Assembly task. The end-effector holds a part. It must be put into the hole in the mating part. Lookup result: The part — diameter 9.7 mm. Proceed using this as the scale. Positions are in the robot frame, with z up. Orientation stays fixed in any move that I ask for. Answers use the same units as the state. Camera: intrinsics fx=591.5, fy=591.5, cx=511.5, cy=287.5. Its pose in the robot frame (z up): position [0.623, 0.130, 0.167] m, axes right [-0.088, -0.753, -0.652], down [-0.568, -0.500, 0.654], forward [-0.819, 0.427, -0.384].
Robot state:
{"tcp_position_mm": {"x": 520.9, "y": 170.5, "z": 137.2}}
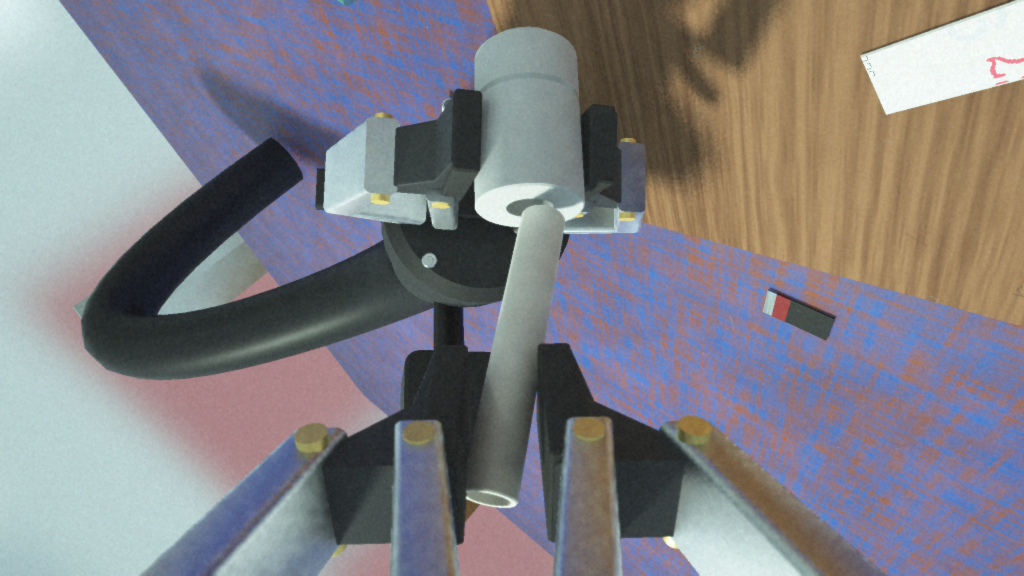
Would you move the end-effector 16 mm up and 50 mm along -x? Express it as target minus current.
{"x": -50.0, "y": 0.0, "z": 16.0}
